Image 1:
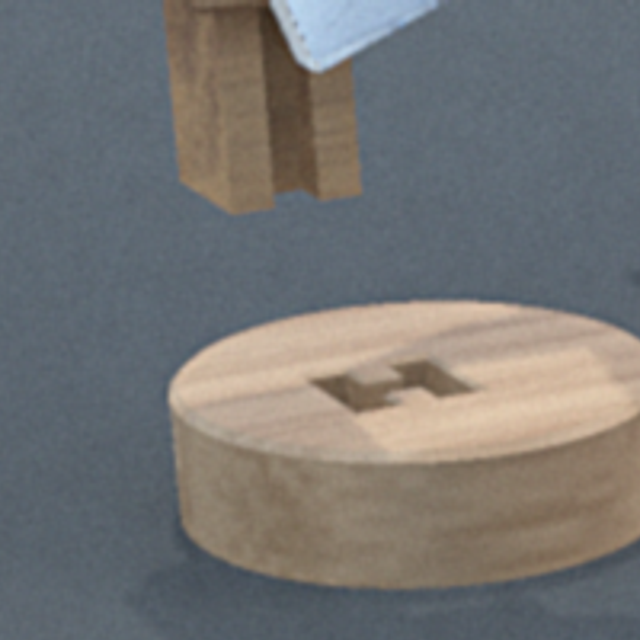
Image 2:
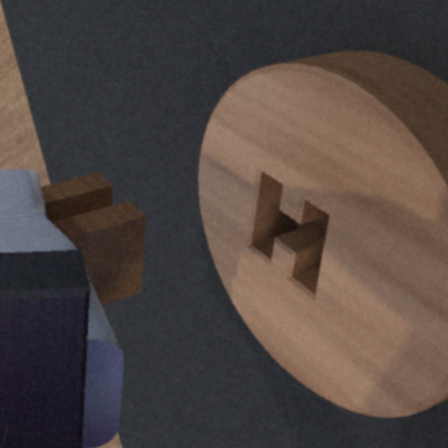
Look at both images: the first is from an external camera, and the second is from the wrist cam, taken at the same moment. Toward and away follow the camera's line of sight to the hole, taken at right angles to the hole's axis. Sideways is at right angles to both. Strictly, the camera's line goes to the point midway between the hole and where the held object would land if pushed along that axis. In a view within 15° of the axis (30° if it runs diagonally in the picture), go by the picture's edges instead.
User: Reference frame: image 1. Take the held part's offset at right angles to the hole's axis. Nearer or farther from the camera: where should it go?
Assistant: farther

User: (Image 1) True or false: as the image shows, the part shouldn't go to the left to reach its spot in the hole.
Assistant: True
